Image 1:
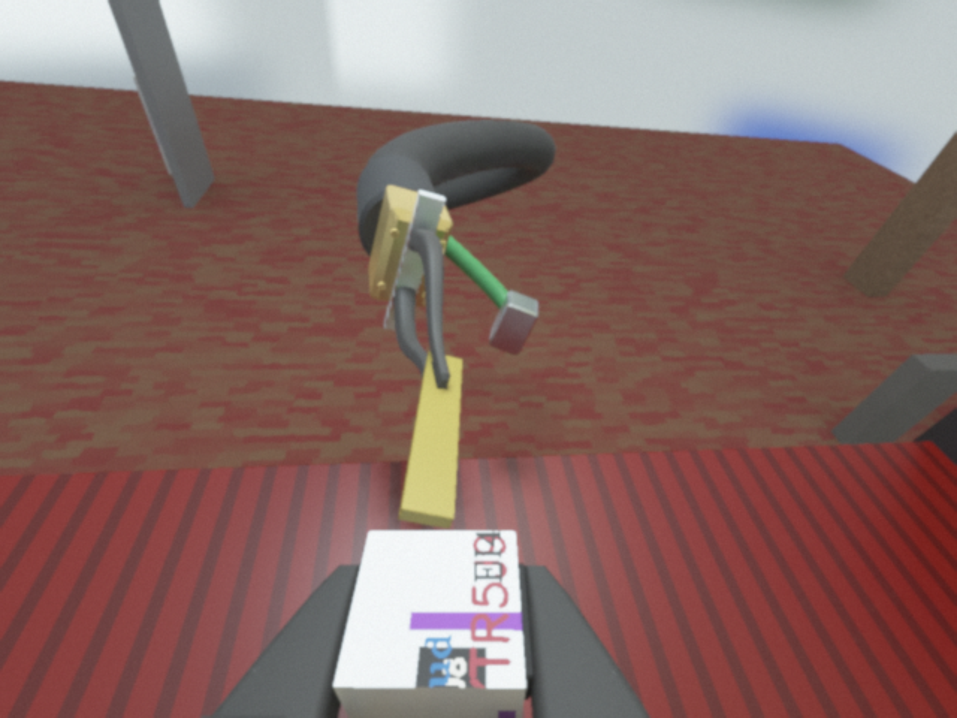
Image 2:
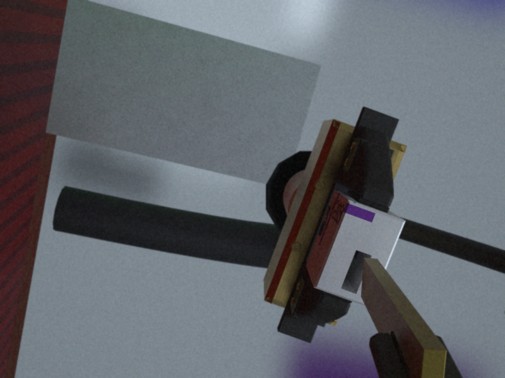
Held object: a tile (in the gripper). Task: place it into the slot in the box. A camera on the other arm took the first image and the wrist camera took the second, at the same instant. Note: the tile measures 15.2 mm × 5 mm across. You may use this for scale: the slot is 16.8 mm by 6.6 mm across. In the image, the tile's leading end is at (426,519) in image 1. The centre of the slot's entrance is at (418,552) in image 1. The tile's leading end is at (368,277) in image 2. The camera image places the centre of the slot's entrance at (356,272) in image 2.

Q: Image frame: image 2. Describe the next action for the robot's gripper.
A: Swing the tile's tail end 2.7° right, pivoting on its leading end. Twist it 17.0° clockwise, as seen from its tail end. Move the tile 3.3 mm left. Then guide it straight in.

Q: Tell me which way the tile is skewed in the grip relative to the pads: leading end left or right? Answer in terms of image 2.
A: right

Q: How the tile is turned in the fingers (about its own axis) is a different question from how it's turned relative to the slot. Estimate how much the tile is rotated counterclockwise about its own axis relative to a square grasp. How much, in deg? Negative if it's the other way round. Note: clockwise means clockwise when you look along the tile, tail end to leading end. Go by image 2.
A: -2.7
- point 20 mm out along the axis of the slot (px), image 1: (426,492)
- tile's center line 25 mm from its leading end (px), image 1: (433,456)
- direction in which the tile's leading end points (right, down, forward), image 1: [0.00, 0.54, -0.84]
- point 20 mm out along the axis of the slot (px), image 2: (366,287)
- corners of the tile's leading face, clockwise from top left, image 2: (363,257), (377,258), (373,297), (360,296)
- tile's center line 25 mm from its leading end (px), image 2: (381,298)
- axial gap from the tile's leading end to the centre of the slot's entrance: 8.3 mm
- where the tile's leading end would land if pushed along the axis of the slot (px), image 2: (364,271)
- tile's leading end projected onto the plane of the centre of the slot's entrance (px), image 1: (422,546)

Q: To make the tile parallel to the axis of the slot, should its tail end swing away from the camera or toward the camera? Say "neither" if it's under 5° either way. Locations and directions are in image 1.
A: neither
